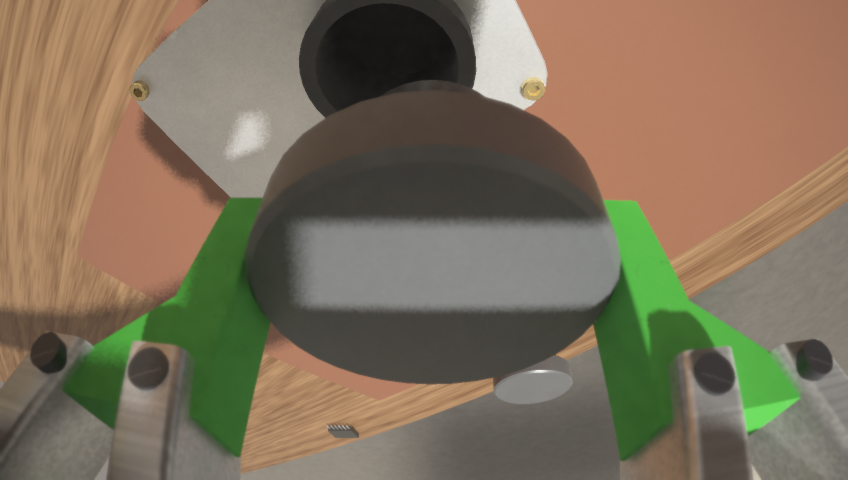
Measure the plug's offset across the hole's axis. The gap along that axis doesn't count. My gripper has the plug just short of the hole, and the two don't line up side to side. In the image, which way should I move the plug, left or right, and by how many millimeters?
Left, 10.0 mm
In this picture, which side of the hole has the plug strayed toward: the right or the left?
It has strayed toward the right.
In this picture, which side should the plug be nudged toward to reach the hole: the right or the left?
It should be nudged toward the left.
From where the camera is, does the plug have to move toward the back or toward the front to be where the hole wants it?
back
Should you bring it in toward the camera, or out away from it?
Out away from it
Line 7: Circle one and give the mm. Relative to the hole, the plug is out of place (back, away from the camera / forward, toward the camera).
Forward, toward the camera, 3.6 mm
